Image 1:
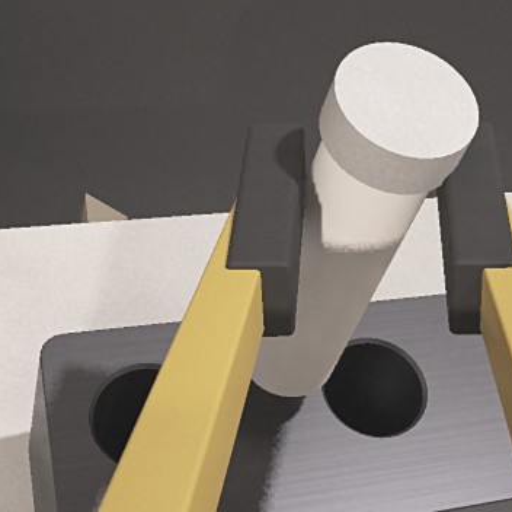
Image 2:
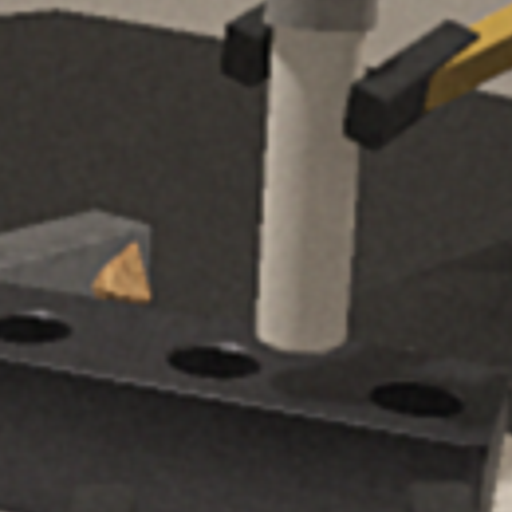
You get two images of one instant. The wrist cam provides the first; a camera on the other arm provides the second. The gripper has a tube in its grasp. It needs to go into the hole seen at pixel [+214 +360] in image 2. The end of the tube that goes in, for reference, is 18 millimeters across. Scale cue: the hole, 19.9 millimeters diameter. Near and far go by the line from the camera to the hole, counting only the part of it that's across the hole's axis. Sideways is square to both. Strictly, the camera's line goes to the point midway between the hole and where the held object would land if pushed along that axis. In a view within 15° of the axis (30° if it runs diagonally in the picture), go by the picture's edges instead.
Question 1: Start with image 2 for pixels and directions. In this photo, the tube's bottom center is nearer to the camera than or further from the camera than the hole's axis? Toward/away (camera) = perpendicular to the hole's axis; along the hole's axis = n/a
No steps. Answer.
Nearer
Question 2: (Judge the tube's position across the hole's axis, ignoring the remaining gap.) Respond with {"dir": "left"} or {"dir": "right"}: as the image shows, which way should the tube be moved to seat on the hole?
{"dir": "left"}
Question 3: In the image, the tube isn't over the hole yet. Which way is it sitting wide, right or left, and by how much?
Right, 17.5 mm
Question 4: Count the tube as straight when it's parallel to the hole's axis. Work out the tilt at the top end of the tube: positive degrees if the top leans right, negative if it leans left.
-2°
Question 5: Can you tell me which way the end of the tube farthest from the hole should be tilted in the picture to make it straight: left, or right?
Right
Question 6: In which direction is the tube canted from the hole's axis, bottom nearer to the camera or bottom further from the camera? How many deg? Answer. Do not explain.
1° nearer
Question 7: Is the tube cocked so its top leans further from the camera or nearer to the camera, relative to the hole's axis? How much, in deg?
1° further
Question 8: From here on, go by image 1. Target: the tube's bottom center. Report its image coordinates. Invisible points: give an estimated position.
(285, 354)
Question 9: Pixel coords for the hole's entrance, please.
(374, 386)
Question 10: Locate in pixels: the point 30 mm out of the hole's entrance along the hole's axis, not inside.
(417, 301)
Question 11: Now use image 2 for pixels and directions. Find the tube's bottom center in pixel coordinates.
(300, 340)
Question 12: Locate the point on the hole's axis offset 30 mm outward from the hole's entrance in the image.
(224, 224)
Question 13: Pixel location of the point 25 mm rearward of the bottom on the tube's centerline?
(308, 221)
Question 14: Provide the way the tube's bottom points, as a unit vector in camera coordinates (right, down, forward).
[-0.05, 0.92, 0.38]
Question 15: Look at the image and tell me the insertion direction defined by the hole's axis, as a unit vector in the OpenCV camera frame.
[-0.08, 0.91, 0.41]
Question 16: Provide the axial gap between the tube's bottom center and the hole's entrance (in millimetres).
9.3
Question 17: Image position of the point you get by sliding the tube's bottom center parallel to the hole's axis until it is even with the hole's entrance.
(296, 382)
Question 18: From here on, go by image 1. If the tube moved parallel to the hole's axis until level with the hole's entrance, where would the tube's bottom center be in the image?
(275, 379)
